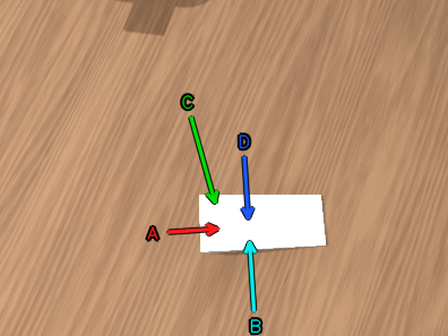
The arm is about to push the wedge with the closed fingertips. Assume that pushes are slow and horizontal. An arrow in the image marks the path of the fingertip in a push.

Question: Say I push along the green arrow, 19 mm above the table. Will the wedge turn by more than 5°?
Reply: Yes.
